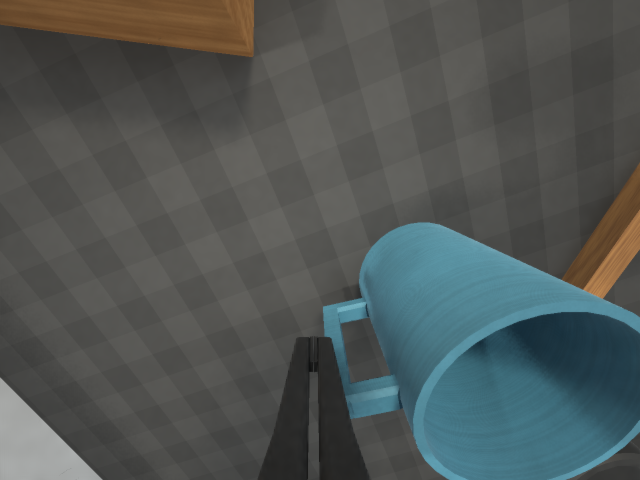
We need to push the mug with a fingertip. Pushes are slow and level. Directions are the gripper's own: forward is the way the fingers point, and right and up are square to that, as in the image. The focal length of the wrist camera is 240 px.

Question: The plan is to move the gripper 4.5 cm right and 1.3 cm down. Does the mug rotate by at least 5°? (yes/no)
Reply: yes

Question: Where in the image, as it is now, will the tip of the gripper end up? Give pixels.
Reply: [407, 361]

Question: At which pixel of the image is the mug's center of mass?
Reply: [435, 314]

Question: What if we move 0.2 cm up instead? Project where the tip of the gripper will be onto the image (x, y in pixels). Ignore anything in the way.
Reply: [313, 337]

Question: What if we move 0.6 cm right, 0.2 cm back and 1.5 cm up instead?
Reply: [327, 315]

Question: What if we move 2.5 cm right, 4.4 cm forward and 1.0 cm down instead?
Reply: [352, 307]

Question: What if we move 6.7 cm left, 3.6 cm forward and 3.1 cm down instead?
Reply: [208, 342]

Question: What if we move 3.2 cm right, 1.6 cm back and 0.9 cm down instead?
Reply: [391, 386]
